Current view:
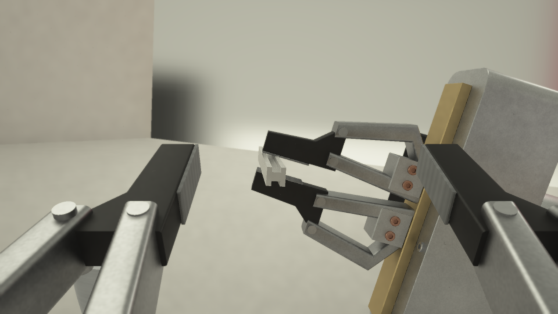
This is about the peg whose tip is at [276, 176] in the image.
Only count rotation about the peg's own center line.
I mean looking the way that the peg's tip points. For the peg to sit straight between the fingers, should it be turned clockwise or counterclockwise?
Counterclockwise
